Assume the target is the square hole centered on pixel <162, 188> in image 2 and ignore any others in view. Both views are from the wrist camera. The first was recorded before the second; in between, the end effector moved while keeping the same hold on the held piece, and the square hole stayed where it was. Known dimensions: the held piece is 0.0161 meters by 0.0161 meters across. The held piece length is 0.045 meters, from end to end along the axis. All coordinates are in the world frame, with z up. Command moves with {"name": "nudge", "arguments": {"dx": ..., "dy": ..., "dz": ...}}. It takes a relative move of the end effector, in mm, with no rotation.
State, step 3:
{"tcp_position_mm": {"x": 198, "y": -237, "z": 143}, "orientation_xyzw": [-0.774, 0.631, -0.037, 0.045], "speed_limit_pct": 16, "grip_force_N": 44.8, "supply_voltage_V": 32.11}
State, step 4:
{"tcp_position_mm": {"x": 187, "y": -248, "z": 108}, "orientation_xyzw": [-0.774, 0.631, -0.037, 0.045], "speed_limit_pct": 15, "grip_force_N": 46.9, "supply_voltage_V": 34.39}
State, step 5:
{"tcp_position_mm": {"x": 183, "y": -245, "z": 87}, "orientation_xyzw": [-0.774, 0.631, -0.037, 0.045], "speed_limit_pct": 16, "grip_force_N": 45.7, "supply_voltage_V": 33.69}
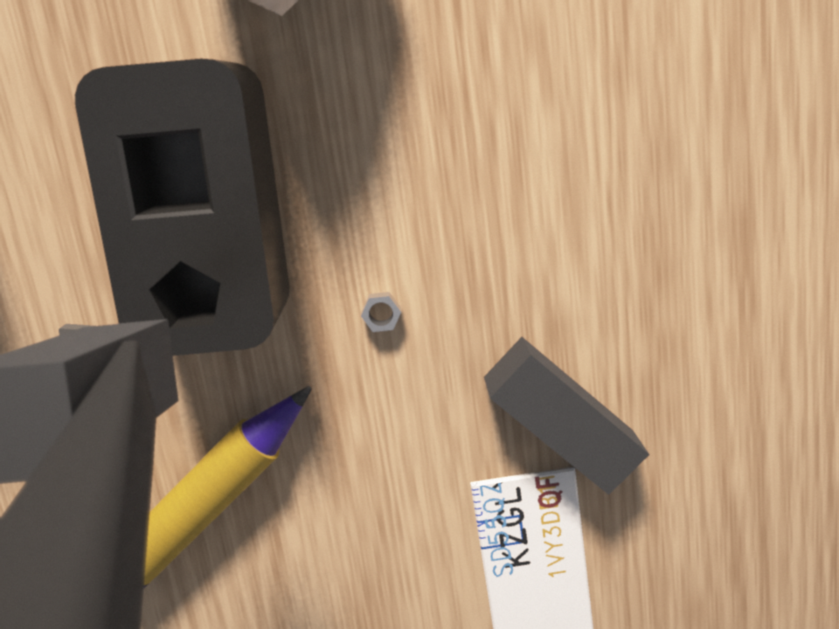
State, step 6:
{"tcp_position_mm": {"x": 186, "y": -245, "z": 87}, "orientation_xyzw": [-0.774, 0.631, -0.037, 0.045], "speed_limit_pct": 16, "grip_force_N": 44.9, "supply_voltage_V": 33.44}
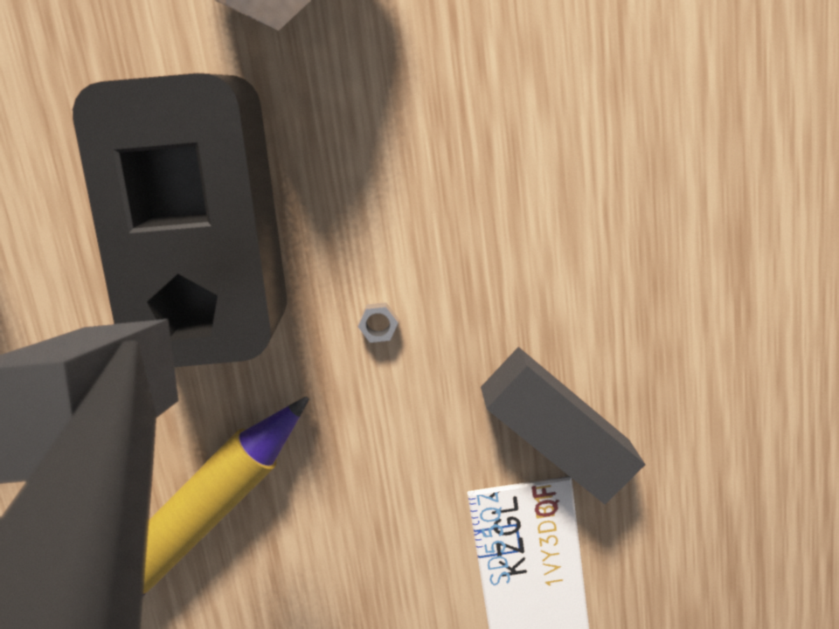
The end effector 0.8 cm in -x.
{"name": "nudge", "arguments": {"dx": -8, "dy": 0, "dz": 0}}

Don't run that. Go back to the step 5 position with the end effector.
{"name": "nudge", "arguments": {"dx": -3, "dy": 0, "dz": 0}}
